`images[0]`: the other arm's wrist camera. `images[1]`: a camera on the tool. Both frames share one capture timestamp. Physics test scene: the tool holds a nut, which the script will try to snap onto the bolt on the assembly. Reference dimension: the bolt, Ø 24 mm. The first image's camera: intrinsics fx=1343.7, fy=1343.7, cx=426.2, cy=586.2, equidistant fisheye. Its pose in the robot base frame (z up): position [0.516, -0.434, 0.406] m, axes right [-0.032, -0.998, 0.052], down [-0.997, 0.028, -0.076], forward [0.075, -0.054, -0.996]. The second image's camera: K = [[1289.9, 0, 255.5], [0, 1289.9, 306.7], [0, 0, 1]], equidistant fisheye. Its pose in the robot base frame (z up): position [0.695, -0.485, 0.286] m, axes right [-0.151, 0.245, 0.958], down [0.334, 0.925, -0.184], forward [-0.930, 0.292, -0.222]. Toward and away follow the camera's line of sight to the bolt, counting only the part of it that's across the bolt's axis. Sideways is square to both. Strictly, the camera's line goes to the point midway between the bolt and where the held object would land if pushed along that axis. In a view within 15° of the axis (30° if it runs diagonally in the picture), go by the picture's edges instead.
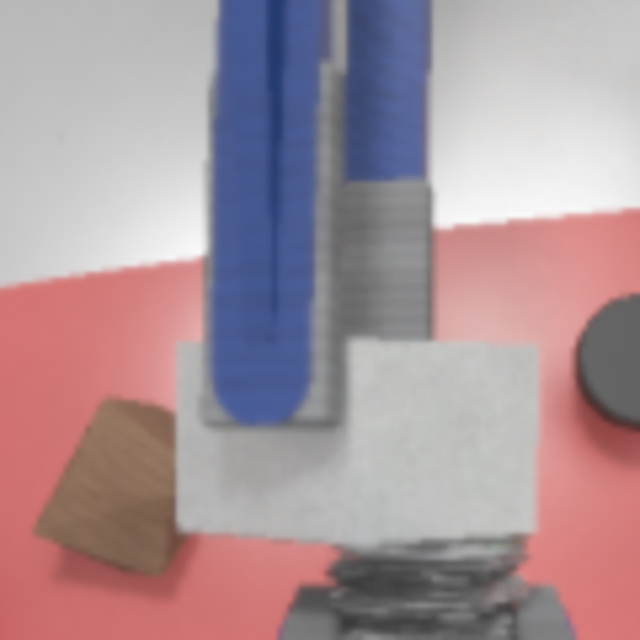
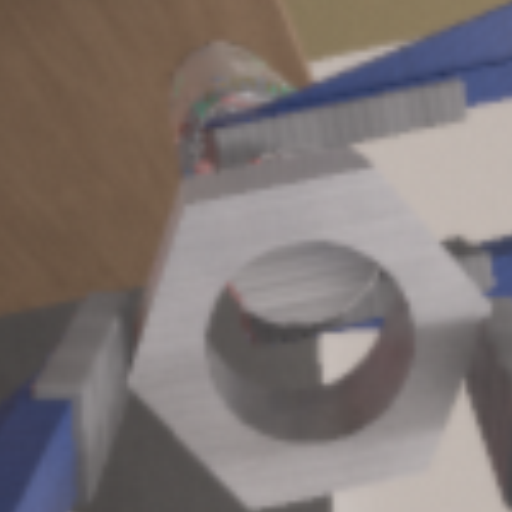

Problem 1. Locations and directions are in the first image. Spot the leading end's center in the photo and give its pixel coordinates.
(360, 522)

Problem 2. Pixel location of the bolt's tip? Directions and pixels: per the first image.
(426, 528)

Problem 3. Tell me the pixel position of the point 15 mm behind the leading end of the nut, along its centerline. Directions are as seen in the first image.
(361, 391)

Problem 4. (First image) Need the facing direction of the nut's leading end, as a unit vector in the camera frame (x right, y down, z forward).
[-0.01, 0.99, 0.16]

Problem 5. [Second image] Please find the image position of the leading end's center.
(293, 301)

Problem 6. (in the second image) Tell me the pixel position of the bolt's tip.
(301, 241)

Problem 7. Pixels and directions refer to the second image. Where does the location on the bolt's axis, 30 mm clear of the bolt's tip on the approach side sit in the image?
(333, 300)

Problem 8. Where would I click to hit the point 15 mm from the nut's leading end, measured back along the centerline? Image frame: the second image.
(306, 332)

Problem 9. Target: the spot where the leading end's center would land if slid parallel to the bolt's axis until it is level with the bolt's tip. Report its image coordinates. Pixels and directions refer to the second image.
(293, 300)

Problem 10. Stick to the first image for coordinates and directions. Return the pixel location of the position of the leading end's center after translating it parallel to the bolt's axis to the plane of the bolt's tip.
(360, 525)

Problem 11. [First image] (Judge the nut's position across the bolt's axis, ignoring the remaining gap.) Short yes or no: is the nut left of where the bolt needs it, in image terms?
Yes

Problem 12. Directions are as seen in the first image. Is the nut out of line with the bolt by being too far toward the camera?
No

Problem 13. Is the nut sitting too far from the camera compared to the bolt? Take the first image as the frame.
Yes

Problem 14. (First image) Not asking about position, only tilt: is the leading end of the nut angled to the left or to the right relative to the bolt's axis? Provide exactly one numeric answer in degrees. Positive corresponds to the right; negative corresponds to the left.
-1
